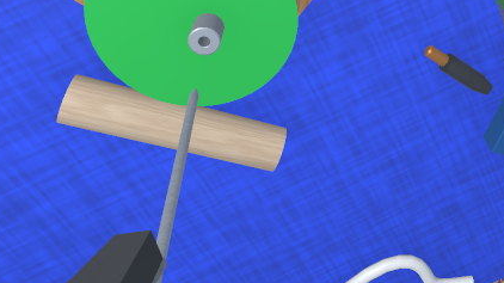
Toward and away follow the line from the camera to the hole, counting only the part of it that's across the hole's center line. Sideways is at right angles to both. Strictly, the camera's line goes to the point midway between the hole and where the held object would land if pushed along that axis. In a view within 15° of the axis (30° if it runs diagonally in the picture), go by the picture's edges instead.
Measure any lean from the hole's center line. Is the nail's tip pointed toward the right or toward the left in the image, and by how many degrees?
Toward the left, 2°
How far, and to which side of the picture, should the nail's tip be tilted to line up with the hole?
2° to the right
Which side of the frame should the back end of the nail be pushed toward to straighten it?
Left
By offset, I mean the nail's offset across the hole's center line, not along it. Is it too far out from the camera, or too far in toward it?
Too far out from the camera, 2.6 mm.
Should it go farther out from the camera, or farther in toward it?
Farther in toward the camera, 2.6 mm.
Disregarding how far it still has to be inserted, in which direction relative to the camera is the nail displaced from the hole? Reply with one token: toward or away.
away
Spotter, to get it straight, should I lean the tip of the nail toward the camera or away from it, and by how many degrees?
Away from the camera, 4°
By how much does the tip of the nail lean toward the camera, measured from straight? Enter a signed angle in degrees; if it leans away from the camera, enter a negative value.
4°
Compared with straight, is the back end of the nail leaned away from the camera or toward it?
Away from the camera
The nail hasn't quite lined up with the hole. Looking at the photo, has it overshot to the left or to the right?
It has overshot to the right.
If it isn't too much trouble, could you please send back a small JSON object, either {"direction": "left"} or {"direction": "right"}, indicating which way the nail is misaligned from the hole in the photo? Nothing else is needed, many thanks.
{"direction": "right"}
